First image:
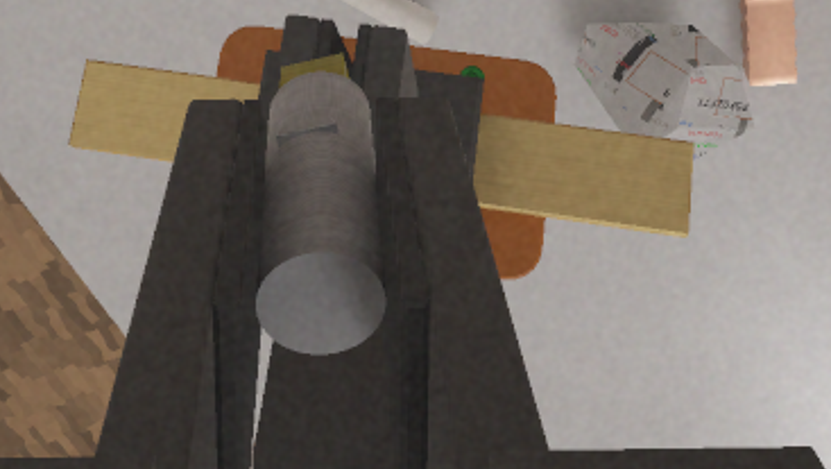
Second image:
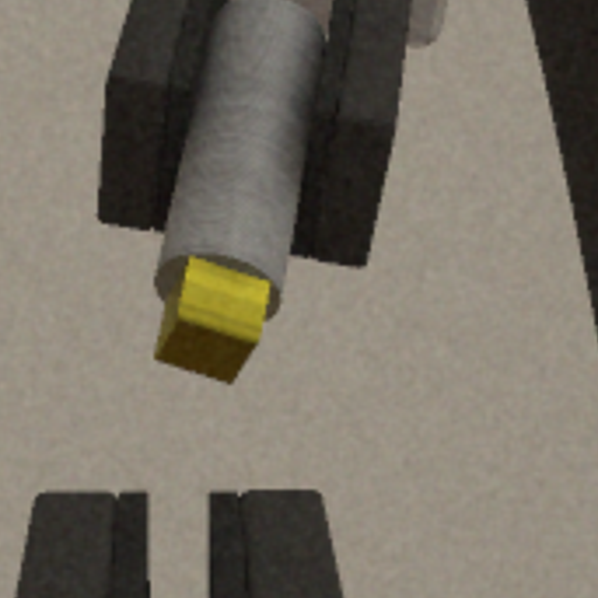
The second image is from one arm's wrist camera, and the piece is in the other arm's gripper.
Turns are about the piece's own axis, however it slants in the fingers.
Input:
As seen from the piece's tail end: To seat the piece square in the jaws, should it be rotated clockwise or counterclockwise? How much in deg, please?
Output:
13.7° clockwise
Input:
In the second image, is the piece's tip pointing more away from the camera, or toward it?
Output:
toward
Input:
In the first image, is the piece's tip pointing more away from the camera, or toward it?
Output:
away
